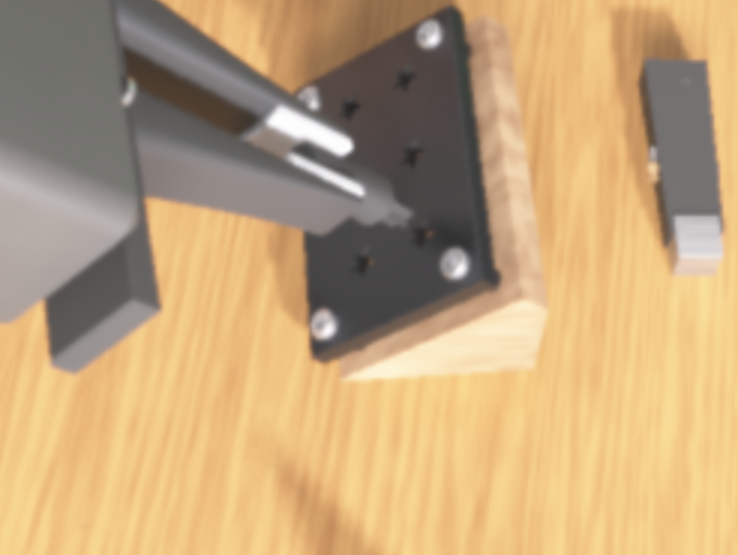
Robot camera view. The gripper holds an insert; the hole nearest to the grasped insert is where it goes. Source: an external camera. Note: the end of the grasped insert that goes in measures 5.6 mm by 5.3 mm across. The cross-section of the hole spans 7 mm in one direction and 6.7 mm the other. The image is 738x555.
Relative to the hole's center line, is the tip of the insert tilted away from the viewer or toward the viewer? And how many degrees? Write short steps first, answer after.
If it were straight, the insert would be seen about 46° from end-on
It's seen about 37° from end-on
Its tail end leans 46 - 37 = 9° toward the viewer, so its tip points away from the viewer
Final answer: 9° away

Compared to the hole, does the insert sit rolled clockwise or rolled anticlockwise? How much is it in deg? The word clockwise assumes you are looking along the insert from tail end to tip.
Unclear from this view: probably between 4° clockwise and 32° anticlockwise. I'd look again from closer, or from another side.

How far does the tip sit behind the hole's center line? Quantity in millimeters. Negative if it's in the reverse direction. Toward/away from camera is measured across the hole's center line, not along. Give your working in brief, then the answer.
Tip at [401, 216], hole at [420, 234]
Gap along the axis ≈ 5.1 mm
Pushed straight in, it lands at [418, 223]
Its miss has a component of 5.8 px away from the viewer
Scale that way ≈ 3.44 px/mm
Offset = 5.8 / 3.44 = 1.7 mm
Final answer: 1.7

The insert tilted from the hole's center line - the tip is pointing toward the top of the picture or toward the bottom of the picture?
down

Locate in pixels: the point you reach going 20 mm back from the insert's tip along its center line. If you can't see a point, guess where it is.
[347, 184]

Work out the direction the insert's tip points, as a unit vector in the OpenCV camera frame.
[0.53, 0.42, 0.74]

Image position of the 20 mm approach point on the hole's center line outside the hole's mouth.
[353, 204]
